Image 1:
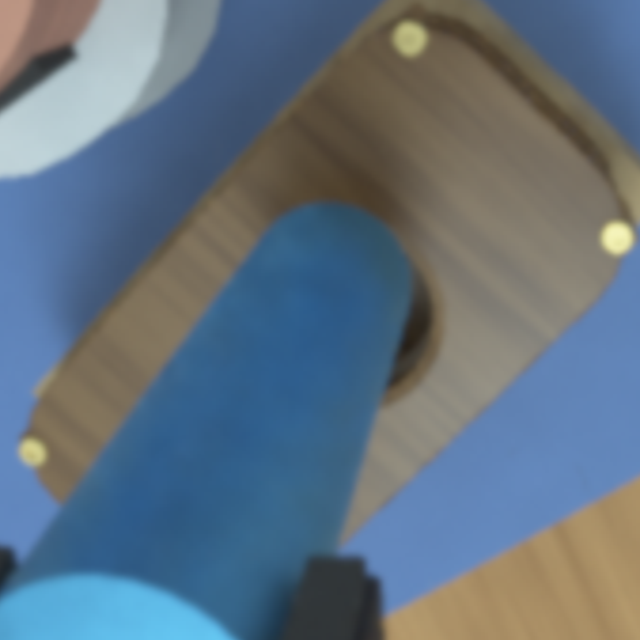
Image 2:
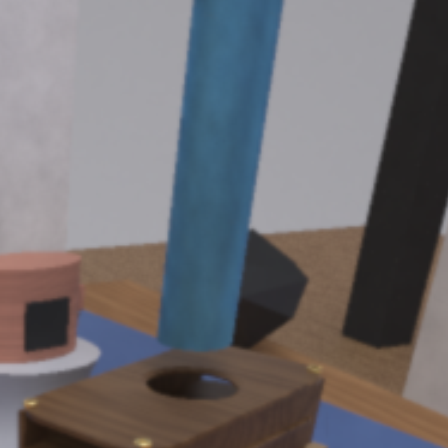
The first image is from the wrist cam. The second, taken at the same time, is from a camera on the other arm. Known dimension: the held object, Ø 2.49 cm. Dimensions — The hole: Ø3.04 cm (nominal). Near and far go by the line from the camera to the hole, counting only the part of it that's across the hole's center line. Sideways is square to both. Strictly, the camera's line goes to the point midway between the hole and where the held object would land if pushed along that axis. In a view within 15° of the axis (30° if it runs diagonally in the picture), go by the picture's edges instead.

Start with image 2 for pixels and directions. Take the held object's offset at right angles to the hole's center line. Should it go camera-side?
Yes.

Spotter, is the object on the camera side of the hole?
No

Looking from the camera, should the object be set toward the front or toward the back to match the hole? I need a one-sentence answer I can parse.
It should be set toward the front.

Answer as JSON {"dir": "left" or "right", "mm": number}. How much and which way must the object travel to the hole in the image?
{"dir": "right", "mm": 1.3}

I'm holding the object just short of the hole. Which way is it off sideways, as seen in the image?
Left.

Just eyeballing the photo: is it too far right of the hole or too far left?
It's too far left.
